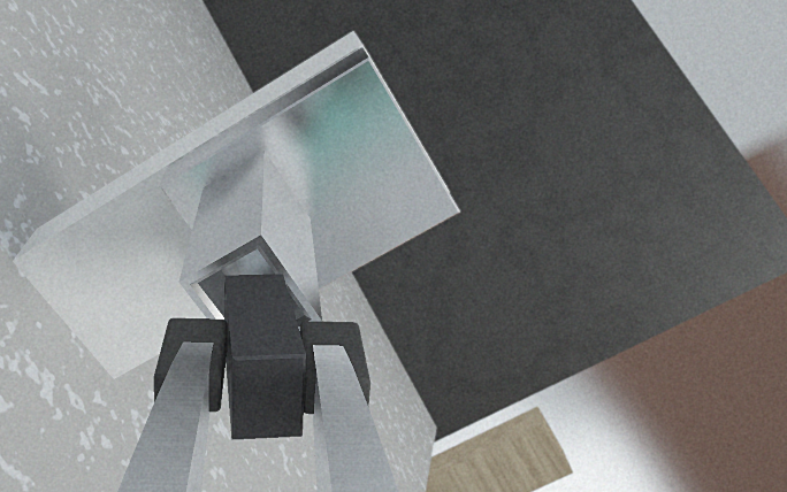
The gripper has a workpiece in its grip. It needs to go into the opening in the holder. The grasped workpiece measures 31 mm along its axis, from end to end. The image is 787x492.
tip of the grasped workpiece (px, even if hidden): (253, 308)
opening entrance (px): (251, 302)
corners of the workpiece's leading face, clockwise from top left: (226, 276), (280, 275), (278, 339), (226, 341)
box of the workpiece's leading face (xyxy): [226, 275, 280, 341]
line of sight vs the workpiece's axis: 28 degrees
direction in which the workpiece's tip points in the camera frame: [-0.11, -0.29, 0.95]
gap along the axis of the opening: 3.9 mm
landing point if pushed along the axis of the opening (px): (253, 298)
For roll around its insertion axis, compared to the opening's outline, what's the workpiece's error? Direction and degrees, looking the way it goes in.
Clockwise 34°
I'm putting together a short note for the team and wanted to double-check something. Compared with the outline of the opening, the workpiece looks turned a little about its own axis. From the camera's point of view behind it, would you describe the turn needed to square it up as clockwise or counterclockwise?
Counterclockwise
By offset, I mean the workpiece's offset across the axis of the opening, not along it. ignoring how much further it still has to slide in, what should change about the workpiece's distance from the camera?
make it farther
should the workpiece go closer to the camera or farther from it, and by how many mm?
farther from the camera, 0.8 mm
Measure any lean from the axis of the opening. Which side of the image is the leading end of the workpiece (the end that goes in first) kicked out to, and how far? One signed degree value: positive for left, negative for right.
6°
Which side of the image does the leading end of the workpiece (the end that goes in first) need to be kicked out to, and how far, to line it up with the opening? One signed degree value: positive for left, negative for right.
-6°
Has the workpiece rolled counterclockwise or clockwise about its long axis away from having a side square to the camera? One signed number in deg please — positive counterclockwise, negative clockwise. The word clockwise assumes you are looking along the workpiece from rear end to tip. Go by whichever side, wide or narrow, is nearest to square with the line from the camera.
-10
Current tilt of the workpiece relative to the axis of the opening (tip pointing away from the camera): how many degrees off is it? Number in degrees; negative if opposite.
4
